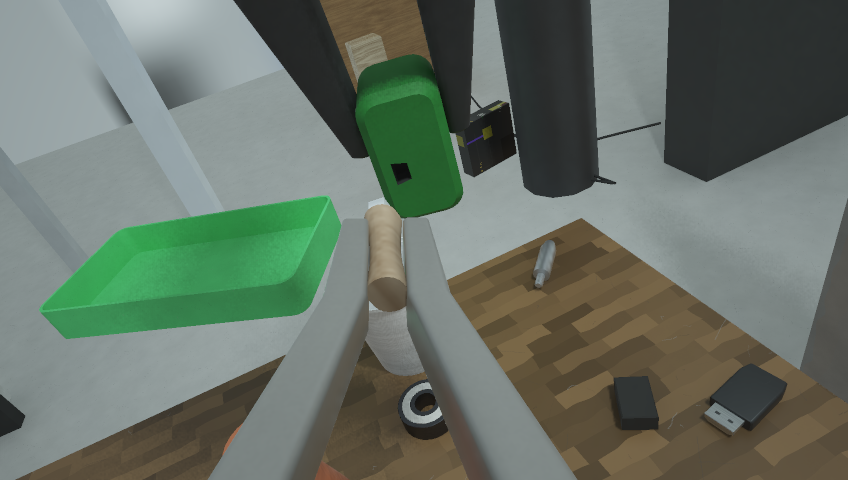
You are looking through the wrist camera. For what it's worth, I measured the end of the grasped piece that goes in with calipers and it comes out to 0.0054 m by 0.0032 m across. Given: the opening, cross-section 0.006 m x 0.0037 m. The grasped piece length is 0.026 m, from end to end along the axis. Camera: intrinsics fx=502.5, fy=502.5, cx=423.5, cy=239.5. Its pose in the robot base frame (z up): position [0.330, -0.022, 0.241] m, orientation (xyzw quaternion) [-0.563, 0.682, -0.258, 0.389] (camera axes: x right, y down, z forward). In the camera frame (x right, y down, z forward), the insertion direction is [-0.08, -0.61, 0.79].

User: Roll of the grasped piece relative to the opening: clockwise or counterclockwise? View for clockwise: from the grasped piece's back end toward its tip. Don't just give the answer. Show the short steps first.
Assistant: Across its tip, its midline runs from (375, 210) to (388, 203)
Matched to the opening, that would run from (374, 209) to (389, 205)
So it's rolled about 15° counterclockwise
Answer: counterclockwise
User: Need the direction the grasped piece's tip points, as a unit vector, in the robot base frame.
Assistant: [1.00, 0.03, 0.06]
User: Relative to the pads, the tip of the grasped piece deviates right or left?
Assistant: left
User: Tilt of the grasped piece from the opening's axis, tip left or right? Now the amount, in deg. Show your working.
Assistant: Tip at (382, 207)
20 mm back along its center line: (386, 271)
If it were straight, that would be at (383, 272)
The difference has a component of 3.1 px right
At about 5.78 px/mm, that's 3.1 / 5.78 = 0.5 mm
Its back end leans asin(0.5 / 20) = 1° that way, so its tip points left
Answer: left, 1°
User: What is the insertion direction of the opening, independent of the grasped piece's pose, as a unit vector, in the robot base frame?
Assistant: [1.00, 0.00, 0.06]
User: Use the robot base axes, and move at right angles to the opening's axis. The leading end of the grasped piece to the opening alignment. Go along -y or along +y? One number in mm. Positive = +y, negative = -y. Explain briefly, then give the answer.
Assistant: Move right ≈ 4.7 mm, along [0.01, -0.97, -0.23]
Move to the far side ≈ 1.9 mm, along [0.06, 0.23, -0.97]
y: 4.7 × -0.97 + 1.9 × 0.23 = -4.1 mm
Answer: -4.1
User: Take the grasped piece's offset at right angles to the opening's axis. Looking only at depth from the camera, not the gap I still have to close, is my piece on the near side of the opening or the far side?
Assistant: It's on the near side.
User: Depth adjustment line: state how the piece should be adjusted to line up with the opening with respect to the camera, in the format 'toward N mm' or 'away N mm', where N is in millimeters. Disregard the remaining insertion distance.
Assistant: away 1.9 mm
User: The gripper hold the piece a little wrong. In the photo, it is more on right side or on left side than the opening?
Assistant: Left side
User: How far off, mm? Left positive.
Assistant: 4.7 mm
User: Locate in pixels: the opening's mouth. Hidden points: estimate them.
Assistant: (401, 172)
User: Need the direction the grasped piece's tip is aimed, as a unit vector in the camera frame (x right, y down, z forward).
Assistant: [-0.11, -0.61, 0.79]
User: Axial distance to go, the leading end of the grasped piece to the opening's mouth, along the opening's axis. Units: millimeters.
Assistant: 16.7 mm
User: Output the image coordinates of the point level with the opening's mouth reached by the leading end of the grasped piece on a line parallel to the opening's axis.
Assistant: (381, 166)
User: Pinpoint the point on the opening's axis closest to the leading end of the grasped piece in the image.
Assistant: (405, 213)
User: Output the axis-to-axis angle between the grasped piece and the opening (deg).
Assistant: 2°
